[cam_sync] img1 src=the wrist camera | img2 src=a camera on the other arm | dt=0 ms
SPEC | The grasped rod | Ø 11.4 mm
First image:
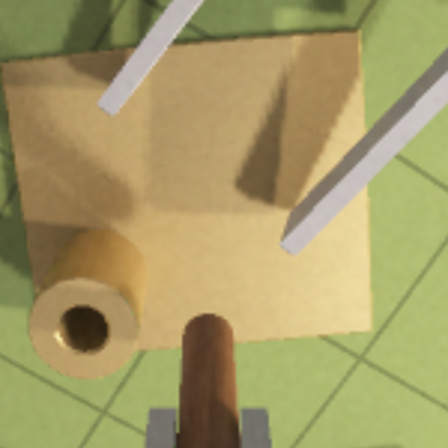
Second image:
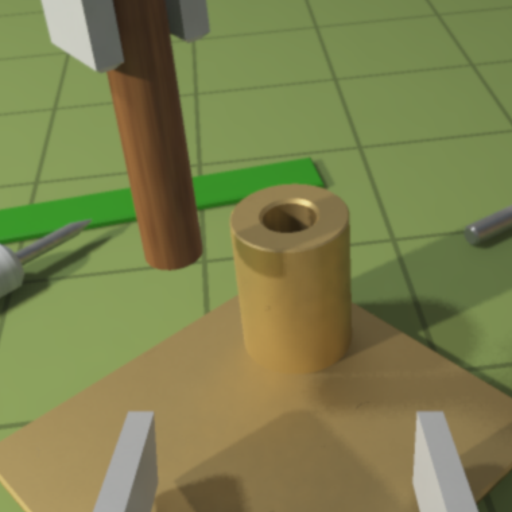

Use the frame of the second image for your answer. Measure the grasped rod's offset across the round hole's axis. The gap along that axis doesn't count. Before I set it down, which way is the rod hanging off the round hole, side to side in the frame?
Left
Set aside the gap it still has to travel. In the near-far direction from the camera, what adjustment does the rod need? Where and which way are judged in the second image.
Move it farther from the camera.
